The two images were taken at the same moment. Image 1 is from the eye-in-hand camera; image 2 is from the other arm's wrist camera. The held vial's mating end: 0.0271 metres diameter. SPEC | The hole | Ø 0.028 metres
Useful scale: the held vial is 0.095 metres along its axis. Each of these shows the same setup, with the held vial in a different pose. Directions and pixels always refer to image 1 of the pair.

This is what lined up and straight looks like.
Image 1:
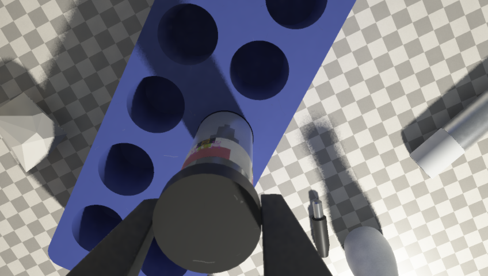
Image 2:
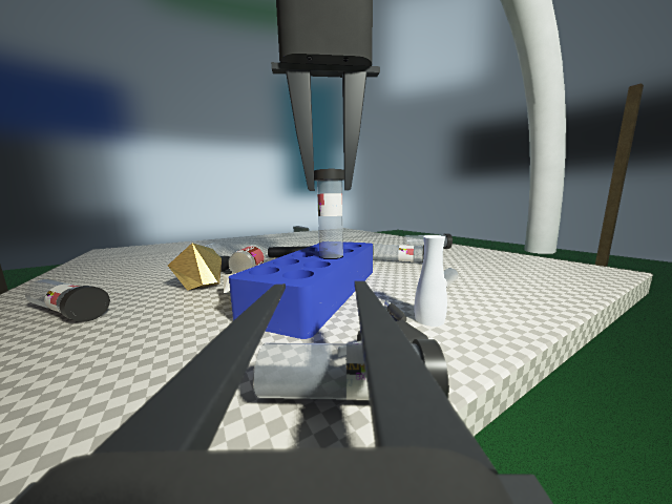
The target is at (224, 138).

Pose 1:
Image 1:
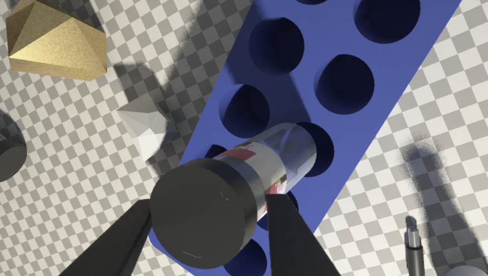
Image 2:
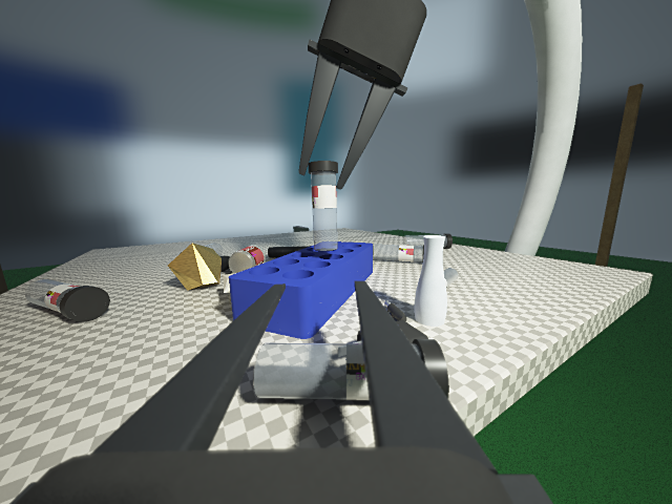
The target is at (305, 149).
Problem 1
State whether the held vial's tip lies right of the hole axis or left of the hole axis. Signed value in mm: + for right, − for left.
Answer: -6

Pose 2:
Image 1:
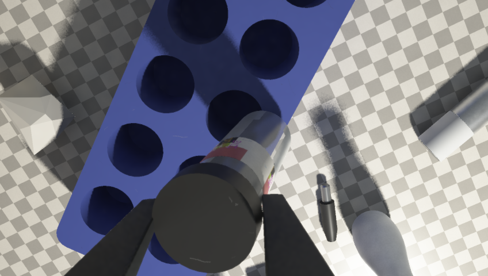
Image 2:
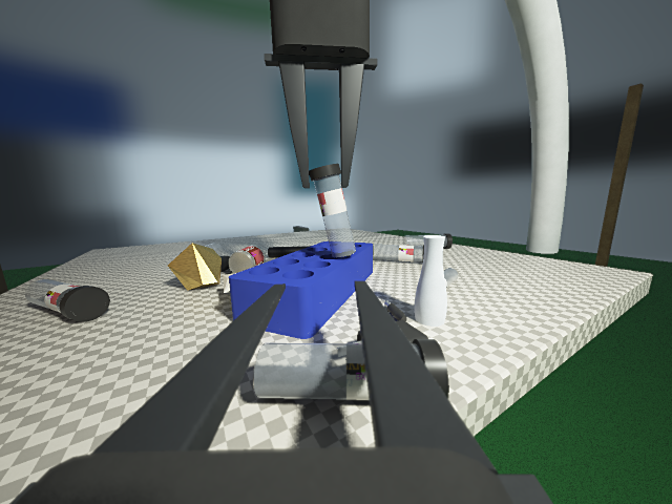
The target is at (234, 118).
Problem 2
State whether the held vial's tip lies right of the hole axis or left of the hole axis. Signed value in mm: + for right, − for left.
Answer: +14

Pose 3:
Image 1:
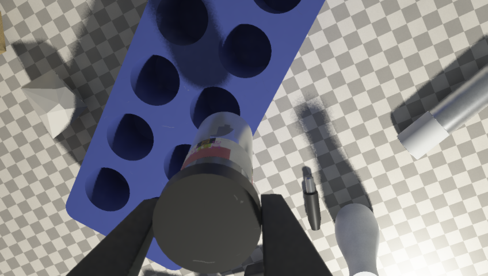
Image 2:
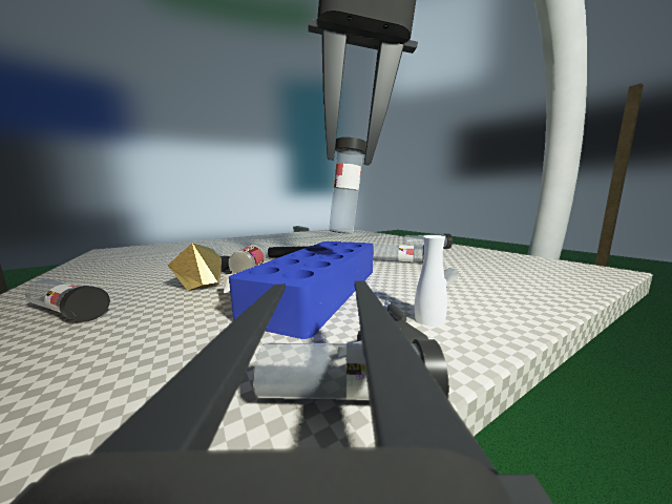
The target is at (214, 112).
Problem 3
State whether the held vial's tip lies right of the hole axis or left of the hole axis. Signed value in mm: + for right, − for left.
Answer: +11

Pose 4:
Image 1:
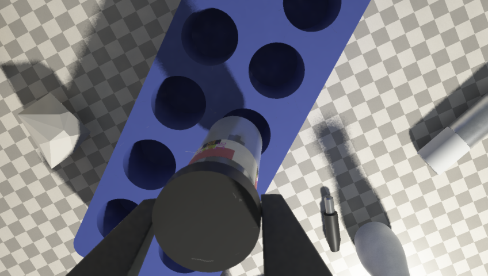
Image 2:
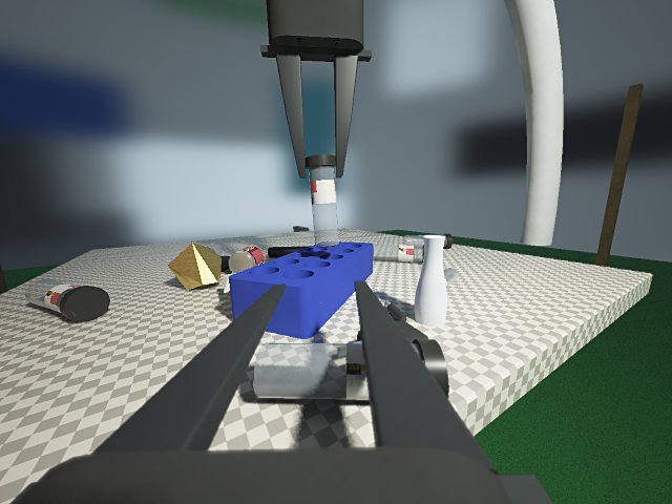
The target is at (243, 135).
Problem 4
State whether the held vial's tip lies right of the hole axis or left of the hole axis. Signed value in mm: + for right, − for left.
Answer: -4
